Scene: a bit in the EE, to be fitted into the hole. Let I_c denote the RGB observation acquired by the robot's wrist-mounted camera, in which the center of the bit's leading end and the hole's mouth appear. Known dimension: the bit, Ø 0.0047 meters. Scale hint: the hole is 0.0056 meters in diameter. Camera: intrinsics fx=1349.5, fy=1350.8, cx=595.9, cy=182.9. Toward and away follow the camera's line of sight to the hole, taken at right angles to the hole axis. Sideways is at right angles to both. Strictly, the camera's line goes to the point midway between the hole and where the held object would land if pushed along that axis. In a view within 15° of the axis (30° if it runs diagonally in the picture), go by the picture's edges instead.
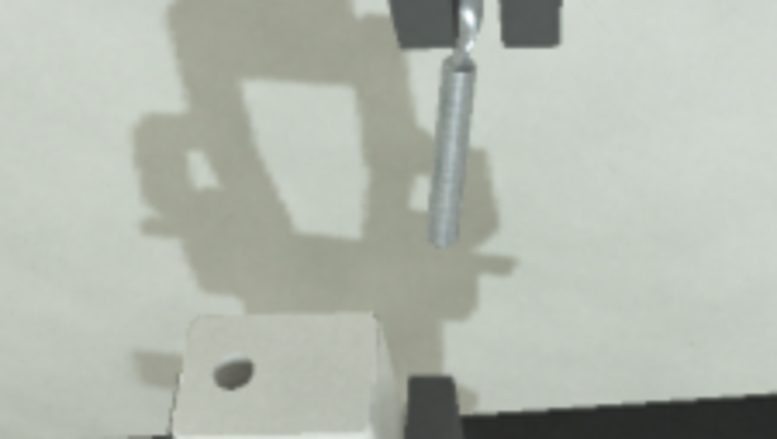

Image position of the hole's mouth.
x=233, y=371
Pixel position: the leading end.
x=441, y=239
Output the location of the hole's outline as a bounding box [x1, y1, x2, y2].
[212, 354, 254, 390]
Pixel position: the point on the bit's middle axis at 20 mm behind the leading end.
x=454, y=115
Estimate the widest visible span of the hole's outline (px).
42
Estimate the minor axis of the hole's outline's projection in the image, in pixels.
34
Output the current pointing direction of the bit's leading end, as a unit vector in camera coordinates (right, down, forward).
[-0.14, 0.85, 0.51]
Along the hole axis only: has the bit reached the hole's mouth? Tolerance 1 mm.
No
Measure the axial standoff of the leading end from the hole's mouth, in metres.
0.0063
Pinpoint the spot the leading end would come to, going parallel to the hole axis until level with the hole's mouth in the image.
x=445, y=264
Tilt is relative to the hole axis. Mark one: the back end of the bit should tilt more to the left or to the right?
left
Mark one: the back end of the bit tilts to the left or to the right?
right
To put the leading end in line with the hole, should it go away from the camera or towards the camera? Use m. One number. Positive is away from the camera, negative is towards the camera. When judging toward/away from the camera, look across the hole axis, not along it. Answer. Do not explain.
-0.0066
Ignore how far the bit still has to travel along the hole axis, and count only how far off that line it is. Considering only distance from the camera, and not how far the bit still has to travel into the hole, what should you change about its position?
Move it closer to the camera
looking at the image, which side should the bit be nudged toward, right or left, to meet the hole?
left
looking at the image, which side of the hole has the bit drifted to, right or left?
right
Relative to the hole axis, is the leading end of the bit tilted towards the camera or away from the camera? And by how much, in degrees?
19° towards
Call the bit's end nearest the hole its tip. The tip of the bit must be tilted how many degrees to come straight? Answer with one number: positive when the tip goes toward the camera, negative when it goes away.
-19°
